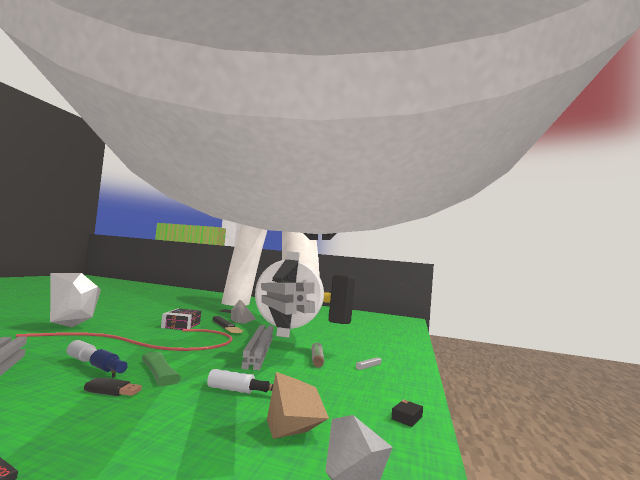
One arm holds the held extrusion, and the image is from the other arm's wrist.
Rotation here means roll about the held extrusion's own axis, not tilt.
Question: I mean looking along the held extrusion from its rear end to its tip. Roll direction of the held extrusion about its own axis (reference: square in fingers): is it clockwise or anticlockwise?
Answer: clockwise
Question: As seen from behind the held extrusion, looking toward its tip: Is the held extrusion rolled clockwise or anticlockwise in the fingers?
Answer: clockwise
